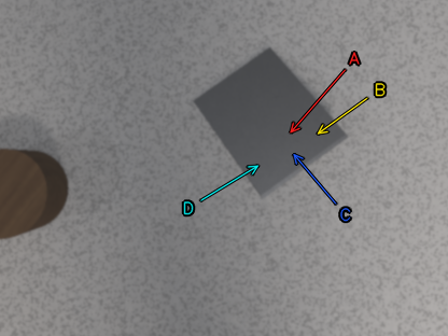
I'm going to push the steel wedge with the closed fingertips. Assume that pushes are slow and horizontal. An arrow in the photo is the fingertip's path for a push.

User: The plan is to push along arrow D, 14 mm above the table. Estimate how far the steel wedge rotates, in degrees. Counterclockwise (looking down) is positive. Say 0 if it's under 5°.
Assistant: 6
